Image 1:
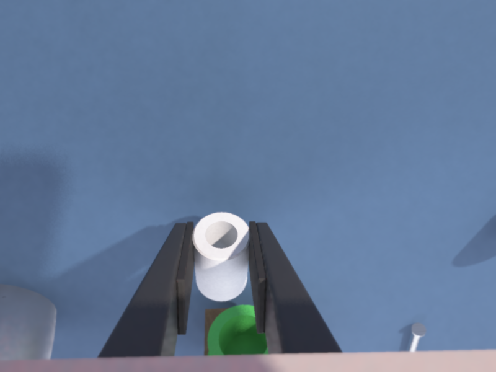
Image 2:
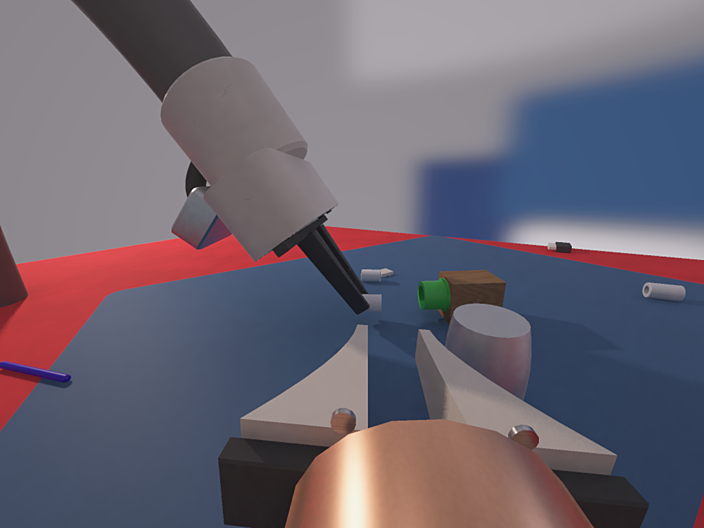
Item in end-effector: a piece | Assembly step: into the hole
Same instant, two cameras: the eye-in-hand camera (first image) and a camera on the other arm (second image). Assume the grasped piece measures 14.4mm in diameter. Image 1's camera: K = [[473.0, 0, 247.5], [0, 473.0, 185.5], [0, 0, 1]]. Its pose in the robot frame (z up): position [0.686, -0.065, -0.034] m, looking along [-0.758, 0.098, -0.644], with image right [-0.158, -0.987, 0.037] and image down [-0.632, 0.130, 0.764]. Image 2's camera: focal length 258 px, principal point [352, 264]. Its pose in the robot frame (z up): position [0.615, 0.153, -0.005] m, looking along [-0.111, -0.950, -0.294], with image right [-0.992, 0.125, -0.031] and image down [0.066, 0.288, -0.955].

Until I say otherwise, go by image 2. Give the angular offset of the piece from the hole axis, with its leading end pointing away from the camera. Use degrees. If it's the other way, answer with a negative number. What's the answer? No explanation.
-4
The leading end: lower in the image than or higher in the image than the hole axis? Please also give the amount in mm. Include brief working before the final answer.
Leading end at [381, 303], hole at [421, 295]
Gap along the axis ≈ 34.7 mm
Pushed straight in, it lands at [422, 301]
Its miss has a component of 6.4 px down in the image
Scale that way ≈ 1.2 px/mm
Offset = 6.4 / 1.2 = 5.3 mm
Answer: lower, 5.3 mm
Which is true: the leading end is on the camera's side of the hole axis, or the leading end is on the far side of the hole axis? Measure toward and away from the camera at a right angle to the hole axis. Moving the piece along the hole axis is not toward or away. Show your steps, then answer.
Image 2: leading end at [381, 303], hole at [421, 295]
Image 1: leading end at [221, 277], hole at [243, 338]
Let g be the gap along the axis, d the offset away from image 2's camera, and s the offset downward in image 2
s ≈ 5.4 mm
In image 2 it looks 32.9 mm out along the axis: 0.97 g + 0.26 d = 32.9
In image 1 it looks -4.0 mm across the axis (right is positive): 0.94 d - 0.34 s = -4.0
Solving: g = 34.5 mm, d = -2.3 mm
Answer: camera's side
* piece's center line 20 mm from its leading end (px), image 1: [221, 238]
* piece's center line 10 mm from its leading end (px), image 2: [369, 303]
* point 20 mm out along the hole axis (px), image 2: [397, 296]
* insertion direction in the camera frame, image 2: [1.00, -0.03, 0.00]
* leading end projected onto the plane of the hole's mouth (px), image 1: [230, 328]
